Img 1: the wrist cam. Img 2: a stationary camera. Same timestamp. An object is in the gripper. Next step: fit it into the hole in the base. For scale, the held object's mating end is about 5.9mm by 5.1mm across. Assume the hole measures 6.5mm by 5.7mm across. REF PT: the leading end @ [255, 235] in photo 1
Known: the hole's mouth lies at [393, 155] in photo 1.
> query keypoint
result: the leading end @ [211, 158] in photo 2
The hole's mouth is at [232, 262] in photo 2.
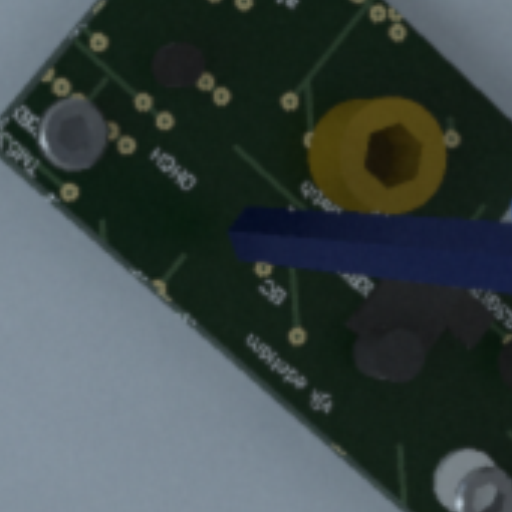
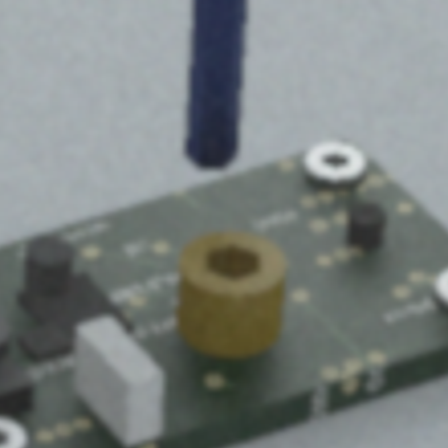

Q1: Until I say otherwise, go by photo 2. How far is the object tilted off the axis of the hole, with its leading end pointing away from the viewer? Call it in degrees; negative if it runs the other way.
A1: 0

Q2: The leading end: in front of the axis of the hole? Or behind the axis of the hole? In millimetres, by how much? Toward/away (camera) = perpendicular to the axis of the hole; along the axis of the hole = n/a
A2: behind, 16.1 mm

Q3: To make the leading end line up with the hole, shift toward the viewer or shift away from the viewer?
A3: toward

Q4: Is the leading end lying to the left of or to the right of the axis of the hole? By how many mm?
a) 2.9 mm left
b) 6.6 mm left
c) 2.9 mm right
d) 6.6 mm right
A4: a

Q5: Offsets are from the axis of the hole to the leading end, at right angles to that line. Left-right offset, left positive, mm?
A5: 2.9 mm
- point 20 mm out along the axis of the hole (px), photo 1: [483, 156]
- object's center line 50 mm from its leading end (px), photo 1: [485, 256]
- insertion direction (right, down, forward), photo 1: [-0.33, 0.00, 0.94]
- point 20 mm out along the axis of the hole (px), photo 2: [242, 102]
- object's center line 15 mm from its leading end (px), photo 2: [218, 40]
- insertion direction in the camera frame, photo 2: [0.03, 0.79, 0.61]
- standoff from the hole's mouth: 1.6 mm
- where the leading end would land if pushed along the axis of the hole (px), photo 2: [210, 171]
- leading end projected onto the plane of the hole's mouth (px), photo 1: [249, 234]

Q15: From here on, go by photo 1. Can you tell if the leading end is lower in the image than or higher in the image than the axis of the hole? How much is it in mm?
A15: lower, 8.1 mm

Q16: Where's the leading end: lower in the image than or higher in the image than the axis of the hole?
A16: lower
